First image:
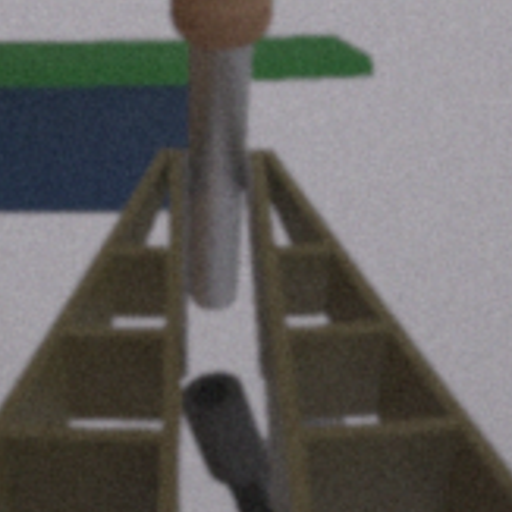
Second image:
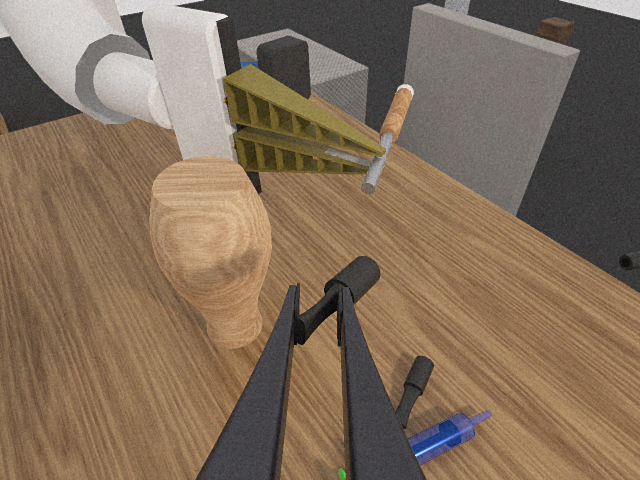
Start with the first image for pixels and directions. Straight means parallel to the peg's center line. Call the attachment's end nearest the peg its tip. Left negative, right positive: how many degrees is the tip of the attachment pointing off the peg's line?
-16°
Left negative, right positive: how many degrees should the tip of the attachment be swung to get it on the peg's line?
16°
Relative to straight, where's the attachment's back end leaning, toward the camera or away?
It's leaning toward the camera.
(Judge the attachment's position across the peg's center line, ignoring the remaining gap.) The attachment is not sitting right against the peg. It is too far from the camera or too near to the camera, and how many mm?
Too far from the camera, by 12.9 mm.
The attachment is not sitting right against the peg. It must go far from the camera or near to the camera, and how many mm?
Near to the camera, by 12.9 mm.
